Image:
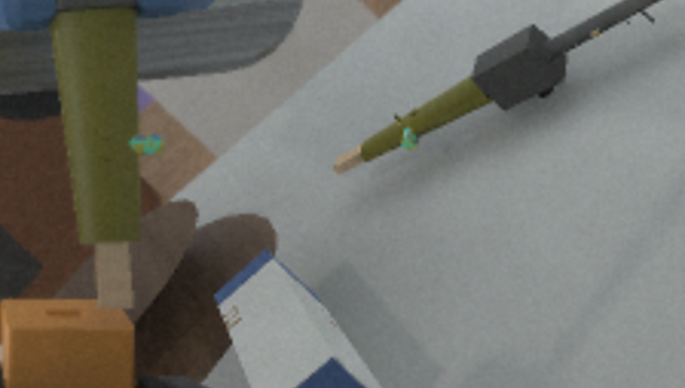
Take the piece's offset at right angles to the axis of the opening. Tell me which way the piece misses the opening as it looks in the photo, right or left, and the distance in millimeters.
Right, 7.3 millimeters
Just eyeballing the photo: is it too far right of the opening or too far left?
It's too far right.
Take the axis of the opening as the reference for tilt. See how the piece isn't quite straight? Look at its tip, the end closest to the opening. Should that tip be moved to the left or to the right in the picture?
Left
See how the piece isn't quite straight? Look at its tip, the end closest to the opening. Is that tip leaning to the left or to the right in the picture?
Right
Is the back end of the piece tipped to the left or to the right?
left
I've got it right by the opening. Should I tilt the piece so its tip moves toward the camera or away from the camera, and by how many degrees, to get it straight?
Tip away from the camera, 9°
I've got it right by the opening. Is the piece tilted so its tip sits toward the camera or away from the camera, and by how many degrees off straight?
Tip toward the camera, 9°
